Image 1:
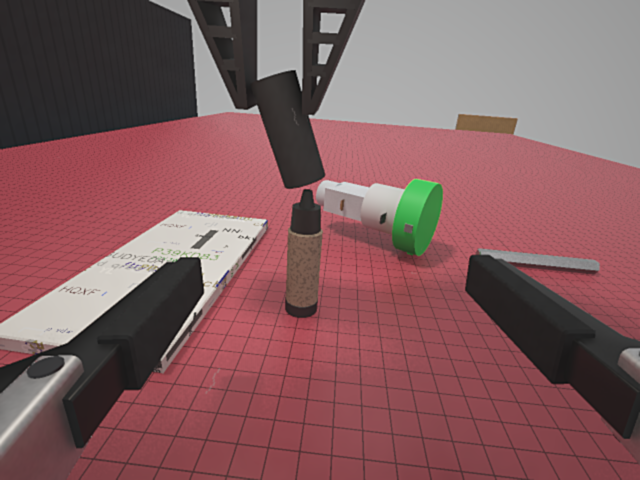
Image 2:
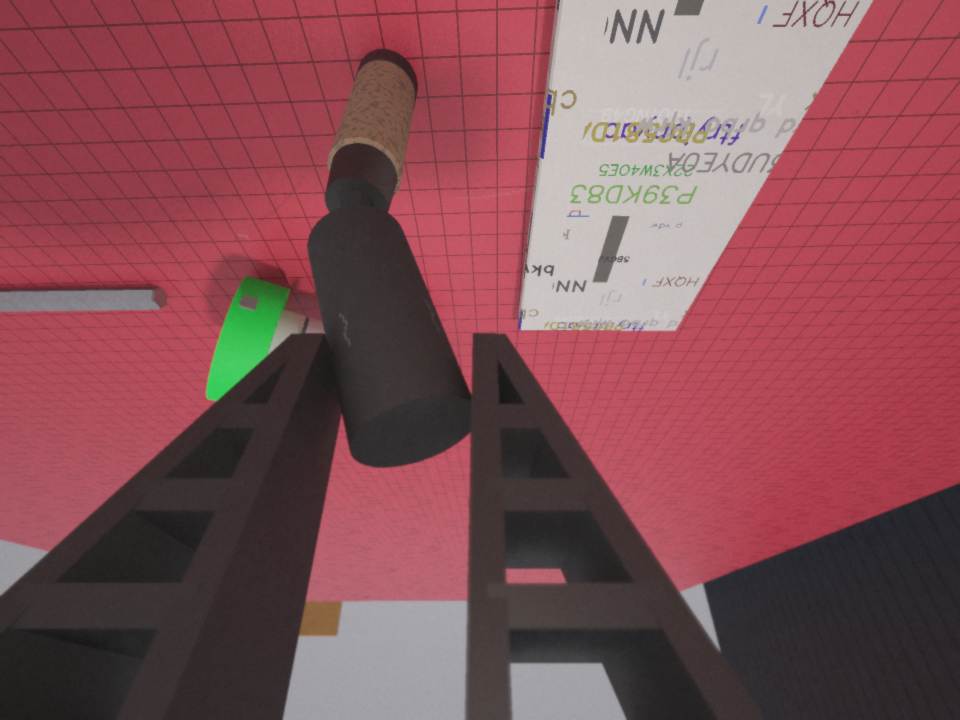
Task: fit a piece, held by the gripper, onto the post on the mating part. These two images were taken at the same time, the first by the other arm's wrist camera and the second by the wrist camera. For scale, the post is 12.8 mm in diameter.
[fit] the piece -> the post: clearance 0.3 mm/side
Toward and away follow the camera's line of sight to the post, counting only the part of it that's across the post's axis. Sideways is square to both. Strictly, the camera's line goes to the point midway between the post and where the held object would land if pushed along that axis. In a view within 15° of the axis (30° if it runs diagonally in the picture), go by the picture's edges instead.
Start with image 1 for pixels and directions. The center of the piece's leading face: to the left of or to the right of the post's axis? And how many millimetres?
left, 1.1 mm
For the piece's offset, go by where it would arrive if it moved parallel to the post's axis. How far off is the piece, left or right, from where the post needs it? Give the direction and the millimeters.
1.1 mm left
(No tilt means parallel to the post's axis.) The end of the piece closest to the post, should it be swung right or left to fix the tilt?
It should be swung left.
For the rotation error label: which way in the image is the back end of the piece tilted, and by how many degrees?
Left, 20.2°
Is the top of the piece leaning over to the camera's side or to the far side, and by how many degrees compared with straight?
To the far side, 2.2 degrees.
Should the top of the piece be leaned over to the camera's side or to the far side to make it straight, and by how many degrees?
To the camera's side, 2.2 degrees.
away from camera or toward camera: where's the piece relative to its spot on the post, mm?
away from camera, 1.7 mm
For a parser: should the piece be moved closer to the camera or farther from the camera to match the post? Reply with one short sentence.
It should be moved closer to the camera.
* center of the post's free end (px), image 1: x=307, y=190
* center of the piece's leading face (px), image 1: x=305, y=181
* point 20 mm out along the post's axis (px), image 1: x=310, y=137
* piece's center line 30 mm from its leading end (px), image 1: x=280, y=102
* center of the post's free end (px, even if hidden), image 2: x=350, y=228
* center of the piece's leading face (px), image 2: x=357, y=246
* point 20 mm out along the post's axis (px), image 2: x=328, y=315
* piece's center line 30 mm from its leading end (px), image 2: x=400, y=381
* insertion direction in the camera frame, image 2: [0.00, -0.82, 0.57]
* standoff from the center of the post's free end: 3.0 mm
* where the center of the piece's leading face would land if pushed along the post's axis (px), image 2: x=360, y=235
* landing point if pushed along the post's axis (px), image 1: x=304, y=188
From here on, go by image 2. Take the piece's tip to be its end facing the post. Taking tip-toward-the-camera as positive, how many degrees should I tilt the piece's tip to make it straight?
8.9 degrees
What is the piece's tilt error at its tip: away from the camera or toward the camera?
The tip is off by 8.9° away from the camera.
